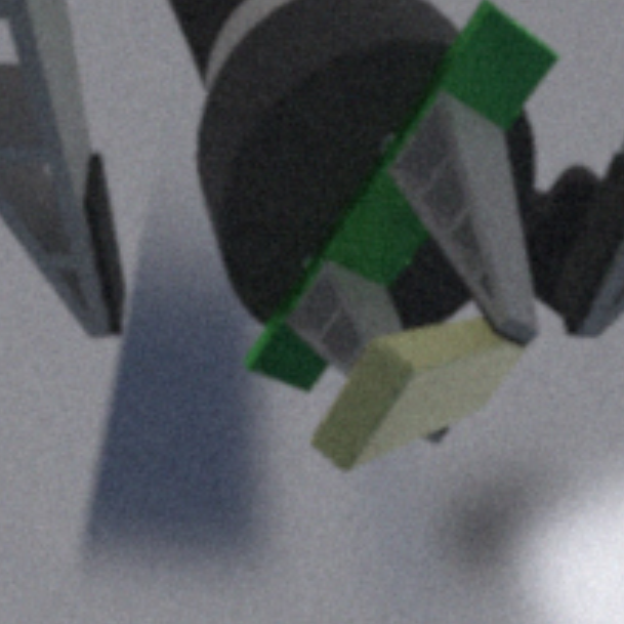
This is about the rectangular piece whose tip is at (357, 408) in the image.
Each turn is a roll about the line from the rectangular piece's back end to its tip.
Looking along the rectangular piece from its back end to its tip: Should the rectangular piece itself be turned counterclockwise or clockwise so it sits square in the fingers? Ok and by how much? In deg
Counterclockwise, 5.8°

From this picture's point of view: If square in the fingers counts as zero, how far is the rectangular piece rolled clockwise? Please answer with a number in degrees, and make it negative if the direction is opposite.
-5.8

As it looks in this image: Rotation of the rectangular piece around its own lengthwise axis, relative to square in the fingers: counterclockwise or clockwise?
Counterclockwise
